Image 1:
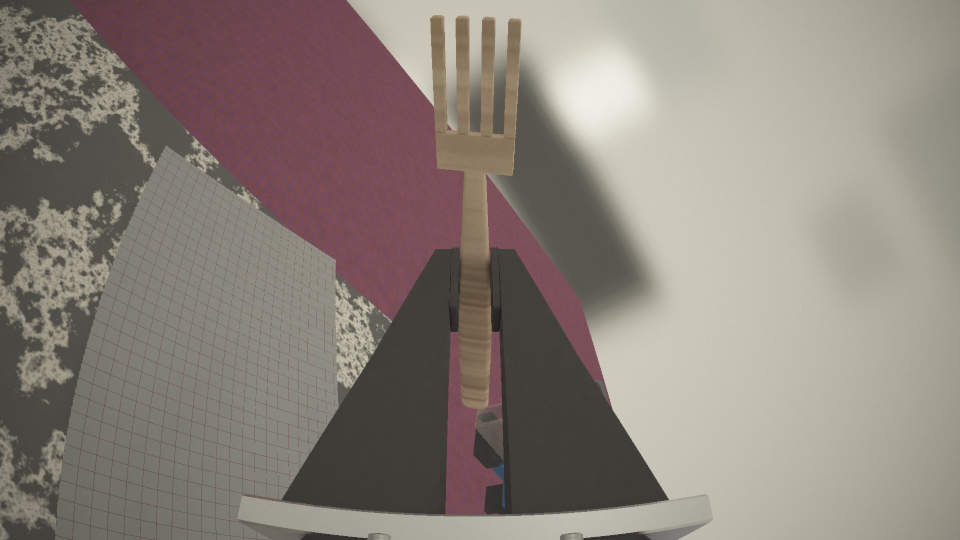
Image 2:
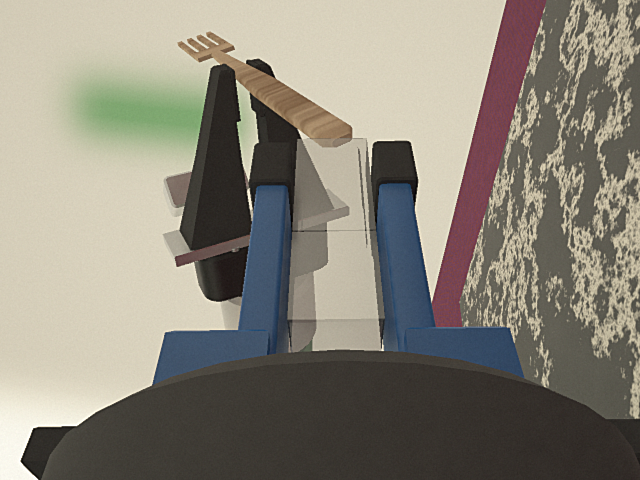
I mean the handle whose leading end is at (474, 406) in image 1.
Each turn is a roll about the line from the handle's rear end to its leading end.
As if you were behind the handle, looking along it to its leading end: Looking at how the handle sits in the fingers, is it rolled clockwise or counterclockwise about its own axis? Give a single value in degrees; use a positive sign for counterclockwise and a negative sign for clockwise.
-10
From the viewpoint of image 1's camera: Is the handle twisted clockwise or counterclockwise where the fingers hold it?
clockwise
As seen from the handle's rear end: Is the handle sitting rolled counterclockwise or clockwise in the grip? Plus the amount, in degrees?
10° clockwise
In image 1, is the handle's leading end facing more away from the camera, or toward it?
away
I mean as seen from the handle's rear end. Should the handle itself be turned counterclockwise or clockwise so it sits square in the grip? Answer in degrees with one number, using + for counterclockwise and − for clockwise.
10
